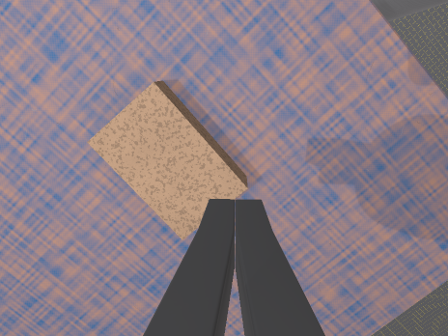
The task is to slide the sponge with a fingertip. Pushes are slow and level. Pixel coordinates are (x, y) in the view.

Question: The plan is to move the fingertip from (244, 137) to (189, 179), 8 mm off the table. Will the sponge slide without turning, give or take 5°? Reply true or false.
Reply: false
